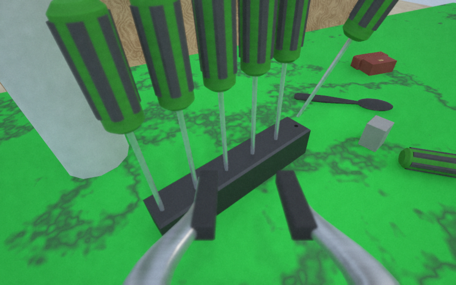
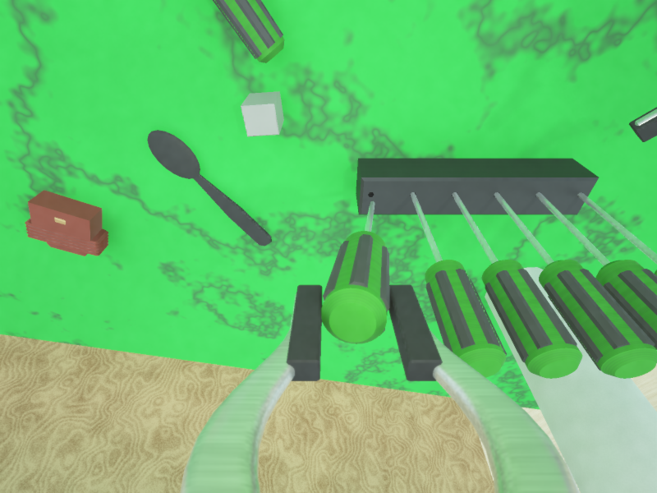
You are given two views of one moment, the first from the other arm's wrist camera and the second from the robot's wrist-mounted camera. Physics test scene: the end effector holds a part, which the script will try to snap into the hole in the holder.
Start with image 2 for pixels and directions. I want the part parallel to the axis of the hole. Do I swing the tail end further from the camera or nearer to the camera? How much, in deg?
further, 19 degrees
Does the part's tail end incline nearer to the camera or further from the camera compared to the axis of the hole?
nearer
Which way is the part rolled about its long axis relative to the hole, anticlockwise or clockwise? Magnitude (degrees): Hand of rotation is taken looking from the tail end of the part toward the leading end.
Can't tell exactly from this view: probably between 16 degrees clockwise and 38 degrees anticlockwise. A closer look or another angle would help.
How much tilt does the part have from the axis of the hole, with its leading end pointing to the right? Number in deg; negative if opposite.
+5
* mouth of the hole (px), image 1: [296, 125]
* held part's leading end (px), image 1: [297, 116]
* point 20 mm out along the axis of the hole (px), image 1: [299, 108]
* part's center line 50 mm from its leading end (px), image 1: [328, 72]
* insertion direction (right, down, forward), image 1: [0.05, 0.74, 0.67]
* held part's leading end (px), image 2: [372, 203]
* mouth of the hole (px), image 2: [371, 194]
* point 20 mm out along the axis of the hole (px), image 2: [374, 210]
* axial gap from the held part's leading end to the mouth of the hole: 1.1 cm
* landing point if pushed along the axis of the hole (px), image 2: [370, 194]
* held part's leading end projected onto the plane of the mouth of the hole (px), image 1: [296, 125]
